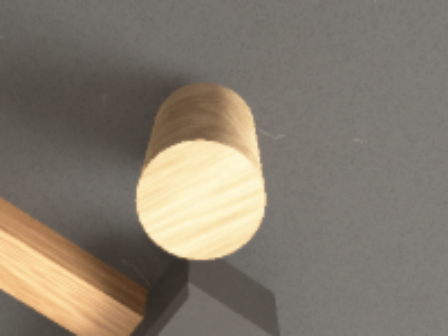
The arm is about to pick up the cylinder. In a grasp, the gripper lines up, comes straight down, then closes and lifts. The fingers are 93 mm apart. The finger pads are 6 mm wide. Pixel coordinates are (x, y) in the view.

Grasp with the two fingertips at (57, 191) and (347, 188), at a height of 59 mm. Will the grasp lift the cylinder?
Yes
